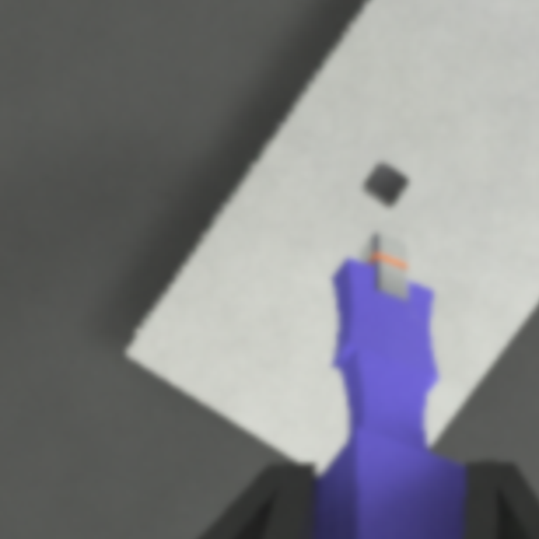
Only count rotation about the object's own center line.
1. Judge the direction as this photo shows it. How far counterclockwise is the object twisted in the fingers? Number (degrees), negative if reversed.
-32
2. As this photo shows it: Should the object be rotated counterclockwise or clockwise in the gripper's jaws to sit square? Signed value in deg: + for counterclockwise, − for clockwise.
32
